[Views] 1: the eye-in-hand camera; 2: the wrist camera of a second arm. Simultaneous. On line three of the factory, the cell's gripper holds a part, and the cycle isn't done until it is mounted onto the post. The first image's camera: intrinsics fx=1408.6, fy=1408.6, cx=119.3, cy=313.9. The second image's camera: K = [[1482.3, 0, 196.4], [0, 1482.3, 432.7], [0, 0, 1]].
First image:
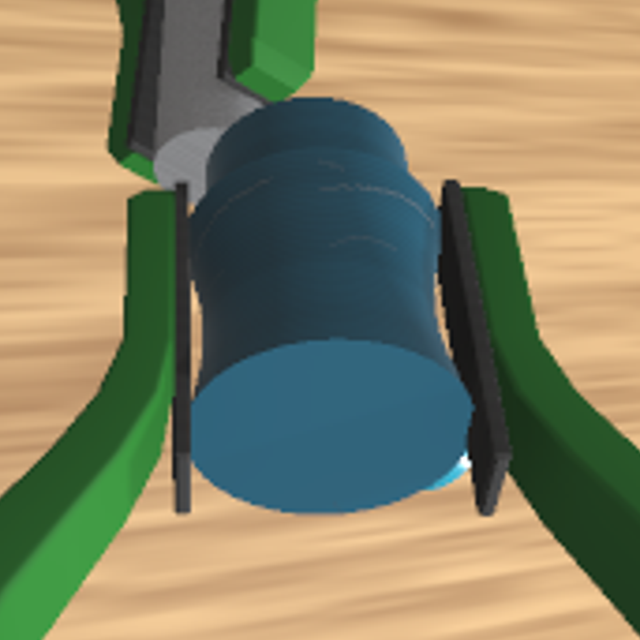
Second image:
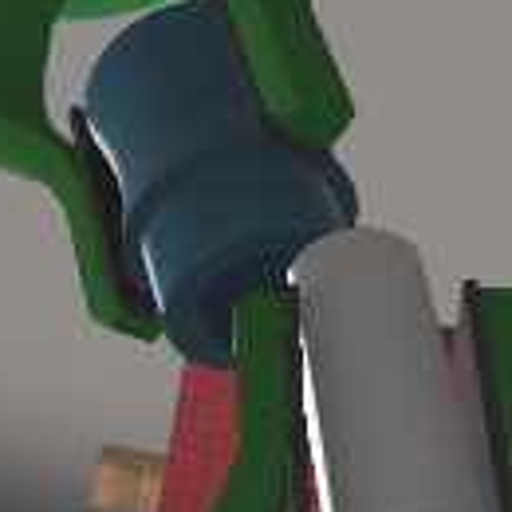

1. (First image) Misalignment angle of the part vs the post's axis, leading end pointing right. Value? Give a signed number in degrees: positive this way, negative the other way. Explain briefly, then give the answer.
Leading end at (305, 172)
30 mm back along its center line: (327, 425)
If it were straight, that would be at (307, 453)
The difference has a component of 17.3 px right
At about 12.38 px/mm, that's 17.3 / 12.38 = 1.4 mm
Its back end leans asin(1.4 / 30) = 3° that way, so its leading end points left
=> -3
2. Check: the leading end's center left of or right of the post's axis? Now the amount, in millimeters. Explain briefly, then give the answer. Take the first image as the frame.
Leading end at (305, 172), post at (215, 169)
Gap along the axis ≈ 2.7 mm
Pushed straight on, it lands at (305, 150)
Its miss has a component of 89.4 px right
Scale that way ≈ 10.39 px/mm
Offset = 89.4 / 10.39 = 8.6 mm
=> Right, 8.6 mm
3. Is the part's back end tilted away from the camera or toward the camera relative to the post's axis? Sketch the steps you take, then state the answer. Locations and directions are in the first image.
Leading end at (305, 172)
30 mm back along its center line: (327, 425)
If it were straight, that would be at (307, 453)
The difference has a component of 24.9 px toward the camera
At about 5.95 px/mm, that's 24.9 / 5.95 = 4.2 mm
Its back end leans asin(4.2 / 30) = 8° that way, so its leading end points away from the camera
=> Toward
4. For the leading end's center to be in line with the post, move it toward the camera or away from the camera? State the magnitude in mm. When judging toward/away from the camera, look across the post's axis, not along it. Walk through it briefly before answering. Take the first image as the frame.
The first image: leading end at (305, 172), post at (215, 169)
The second image: leading end at (264, 304), post at (355, 280)
Let g be the gap along the axis, d the offset away from the first image's camera, and s the offset to the right in the first image
s ≈ 8.6 mm
In the first image it looks 0.0 mm out along the axis: 0.77 g + 0.64 d - 0.03 s = 0.0
In the second image it looks -0.4 mm out along the axis: 0.69 g - 0.57 d - 0.45 s = -0.4
Solving: g = 2.7 mm, d = -2.8 mm
=> Away, 2.8 mm
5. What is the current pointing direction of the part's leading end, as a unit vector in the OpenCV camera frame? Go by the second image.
[0.21, 0.76, -0.61]
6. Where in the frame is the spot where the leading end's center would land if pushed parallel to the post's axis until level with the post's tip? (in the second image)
(267, 325)
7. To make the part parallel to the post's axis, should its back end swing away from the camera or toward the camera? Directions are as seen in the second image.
Away
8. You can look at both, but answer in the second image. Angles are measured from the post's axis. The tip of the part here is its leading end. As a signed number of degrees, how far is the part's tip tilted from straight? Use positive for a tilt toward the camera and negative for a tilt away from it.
-4°
